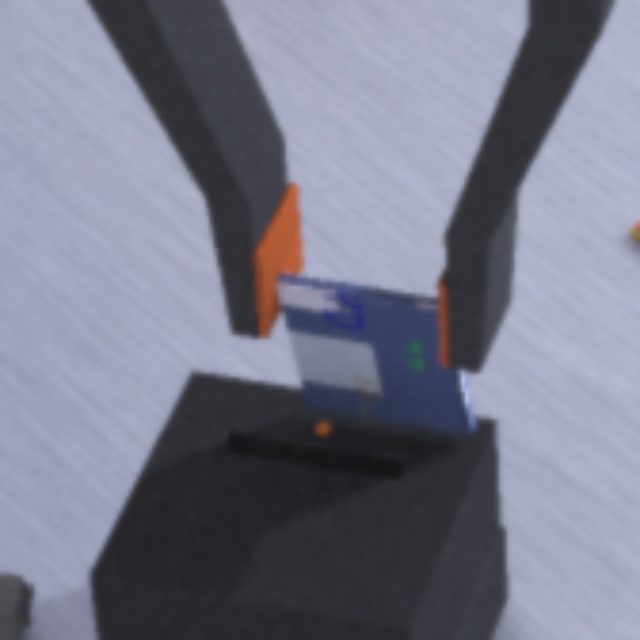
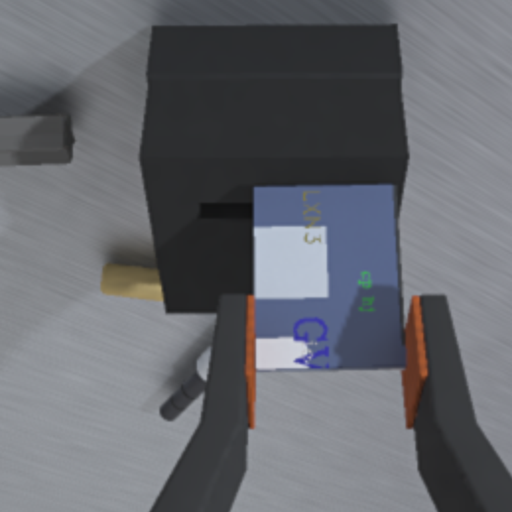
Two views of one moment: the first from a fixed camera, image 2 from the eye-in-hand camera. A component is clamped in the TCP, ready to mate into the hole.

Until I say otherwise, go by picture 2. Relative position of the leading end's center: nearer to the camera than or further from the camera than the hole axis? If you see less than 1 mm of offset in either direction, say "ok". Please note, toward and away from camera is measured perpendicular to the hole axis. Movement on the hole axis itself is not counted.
nearer

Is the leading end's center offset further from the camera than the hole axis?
no

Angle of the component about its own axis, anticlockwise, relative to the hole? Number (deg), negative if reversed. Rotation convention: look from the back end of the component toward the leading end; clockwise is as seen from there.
0

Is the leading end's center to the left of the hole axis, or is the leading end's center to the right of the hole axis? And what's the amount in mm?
9.4 mm right

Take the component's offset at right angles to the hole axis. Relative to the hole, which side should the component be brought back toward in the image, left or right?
Left

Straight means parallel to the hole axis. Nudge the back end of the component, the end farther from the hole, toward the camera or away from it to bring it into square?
Toward the camera
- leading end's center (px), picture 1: (391, 415)
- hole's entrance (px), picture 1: (312, 454)
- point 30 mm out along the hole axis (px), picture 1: (299, 287)
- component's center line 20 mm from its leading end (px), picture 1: (374, 339)
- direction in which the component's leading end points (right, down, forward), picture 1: [0.08, 0.54, 0.84]
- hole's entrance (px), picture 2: (271, 212)
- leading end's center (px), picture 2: (324, 187)
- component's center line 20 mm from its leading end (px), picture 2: (328, 298)
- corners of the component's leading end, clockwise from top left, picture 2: (254, 186), (396, 183), (394, 189), (254, 192)
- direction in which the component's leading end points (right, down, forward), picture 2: [-0.01, -0.96, 0.27]
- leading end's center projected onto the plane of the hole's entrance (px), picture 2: (324, 179)
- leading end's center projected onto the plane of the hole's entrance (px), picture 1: (391, 426)

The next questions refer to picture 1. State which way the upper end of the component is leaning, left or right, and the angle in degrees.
Left, 5 degrees

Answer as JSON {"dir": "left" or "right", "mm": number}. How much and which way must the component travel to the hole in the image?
{"dir": "left", "mm": 11.3}

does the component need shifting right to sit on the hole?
no
